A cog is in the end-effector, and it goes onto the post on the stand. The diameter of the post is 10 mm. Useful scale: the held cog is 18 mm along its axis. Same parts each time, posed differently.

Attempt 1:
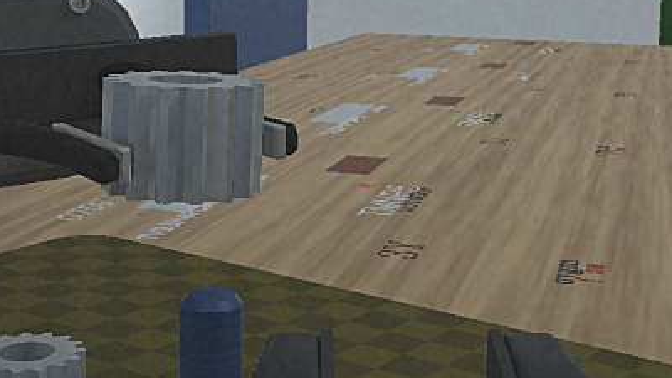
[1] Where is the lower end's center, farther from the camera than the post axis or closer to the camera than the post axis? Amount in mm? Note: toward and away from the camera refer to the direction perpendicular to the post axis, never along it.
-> farther, 10.1 mm
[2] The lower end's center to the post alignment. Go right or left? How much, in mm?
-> right, 5.1 mm
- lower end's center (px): [181, 188]
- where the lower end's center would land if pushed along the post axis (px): [180, 276]

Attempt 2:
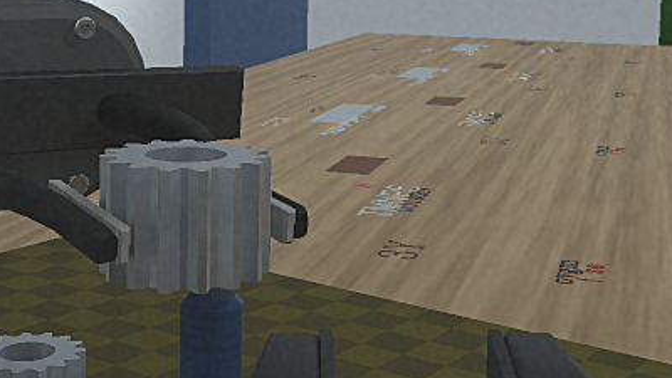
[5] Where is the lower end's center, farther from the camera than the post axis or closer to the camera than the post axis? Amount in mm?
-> closer, 2.4 mm
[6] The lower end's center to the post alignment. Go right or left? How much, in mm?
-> right, 4.2 mm
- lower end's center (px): [185, 268]
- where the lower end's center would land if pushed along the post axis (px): [184, 299]

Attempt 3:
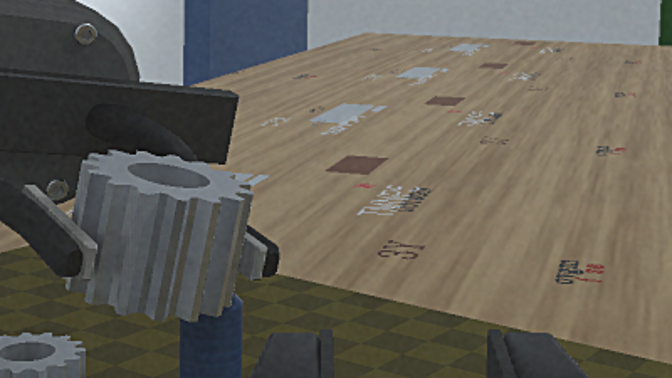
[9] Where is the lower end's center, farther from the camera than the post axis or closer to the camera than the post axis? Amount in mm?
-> closer, 4.3 mm
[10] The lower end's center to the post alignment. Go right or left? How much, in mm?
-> right, 10.0 mm
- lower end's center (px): [147, 287]
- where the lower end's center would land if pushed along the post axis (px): [146, 304]

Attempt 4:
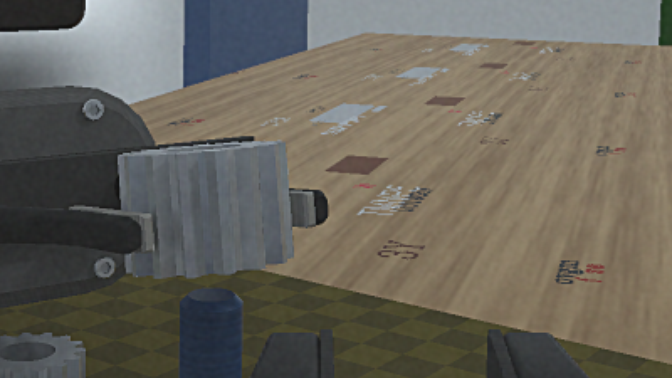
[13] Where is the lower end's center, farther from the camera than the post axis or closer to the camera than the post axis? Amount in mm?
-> closer, 1.6 mm
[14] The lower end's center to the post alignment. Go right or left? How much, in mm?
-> right, 0.2 mm
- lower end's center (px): [210, 263]
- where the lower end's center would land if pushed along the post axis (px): [210, 297]

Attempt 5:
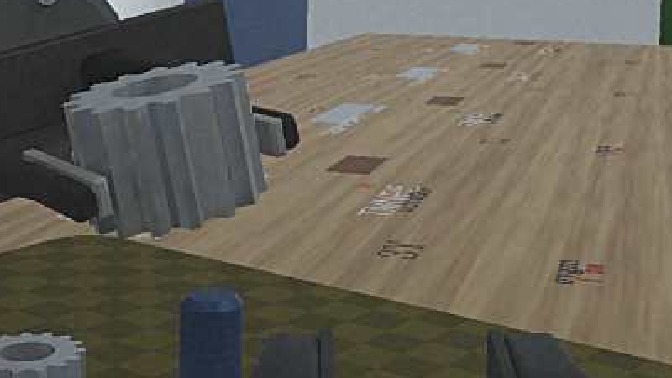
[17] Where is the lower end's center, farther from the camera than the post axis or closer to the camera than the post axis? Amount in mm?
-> closer, 11.7 mm
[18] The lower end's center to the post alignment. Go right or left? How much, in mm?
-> right, 5.1 mm
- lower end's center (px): [178, 203]
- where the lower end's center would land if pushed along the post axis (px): [177, 318]

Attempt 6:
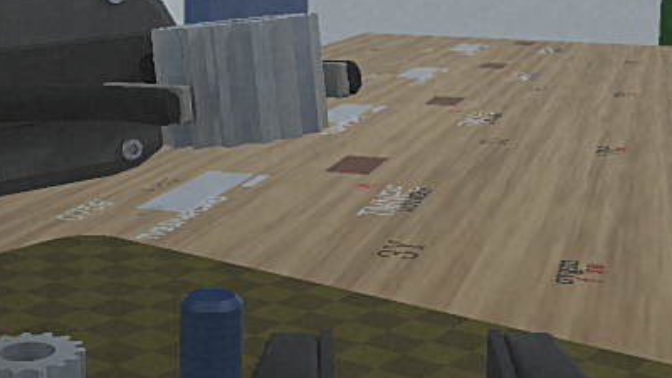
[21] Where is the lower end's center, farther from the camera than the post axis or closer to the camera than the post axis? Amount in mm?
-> farther, 2.1 mm
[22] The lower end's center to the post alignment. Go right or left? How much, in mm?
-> left, 5.1 mm
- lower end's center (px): [246, 134]
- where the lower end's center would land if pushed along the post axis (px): [244, 290]

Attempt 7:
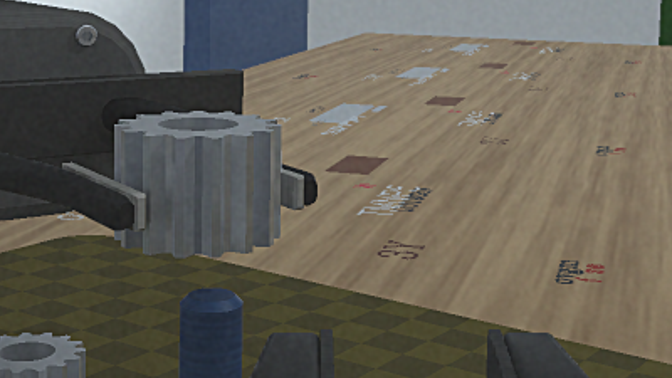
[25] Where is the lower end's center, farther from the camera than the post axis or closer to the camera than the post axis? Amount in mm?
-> farther, 2.8 mm
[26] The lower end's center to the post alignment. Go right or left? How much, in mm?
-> right, 2.3 mm
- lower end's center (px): [197, 235]
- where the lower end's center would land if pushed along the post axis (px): [197, 289]

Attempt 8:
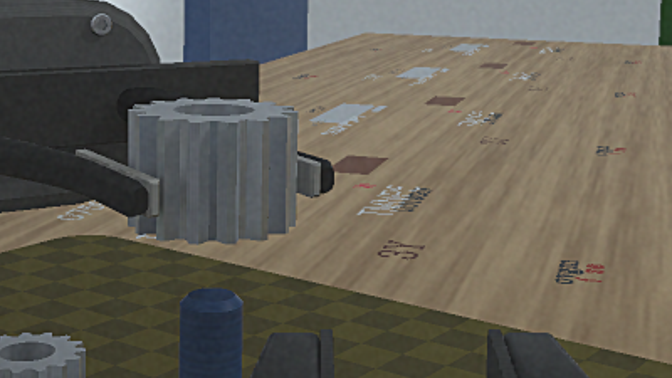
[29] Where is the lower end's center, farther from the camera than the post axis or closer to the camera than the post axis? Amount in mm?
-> 0.0 mm
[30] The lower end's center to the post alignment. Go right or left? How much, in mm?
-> 0.0 mm
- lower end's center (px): [212, 223]
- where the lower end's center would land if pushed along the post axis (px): [211, 294]
